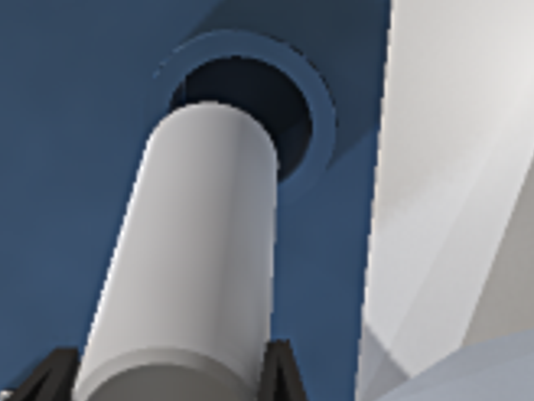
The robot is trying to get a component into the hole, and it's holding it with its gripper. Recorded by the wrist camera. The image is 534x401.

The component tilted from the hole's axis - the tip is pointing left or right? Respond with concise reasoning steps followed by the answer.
Tip at (212, 163)
50 mm back along its center line: (189, 296)
If it were straight, that would be at (177, 295)
The difference has a component of 11.7 px right
At about 7.36 px/mm, that's 11.7 / 7.36 = 1.6 mm
Its back end leans asin(1.6 / 50) = 2° that way, so its tip points left
=> left
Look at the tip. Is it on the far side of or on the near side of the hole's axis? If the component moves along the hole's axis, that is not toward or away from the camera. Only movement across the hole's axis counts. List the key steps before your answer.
Tip at (212, 163), hole at (240, 126)
Gap along the axis ≈ 11.9 mm
Pushed straight in, it lands at (218, 138)
Its miss has a component of 17.3 px to the far side
Scale that way ≈ 5.21 px/mm
Offset = 17.3 / 5.21 = 3.3 mm
=> far side
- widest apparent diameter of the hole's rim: 147 px
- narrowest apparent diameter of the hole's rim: 135 px
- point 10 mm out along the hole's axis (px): (235, 146)
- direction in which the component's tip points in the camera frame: [-0.08, -0.47, 0.88]
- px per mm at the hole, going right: 5.6
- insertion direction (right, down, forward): [-0.05, -0.47, 0.88]
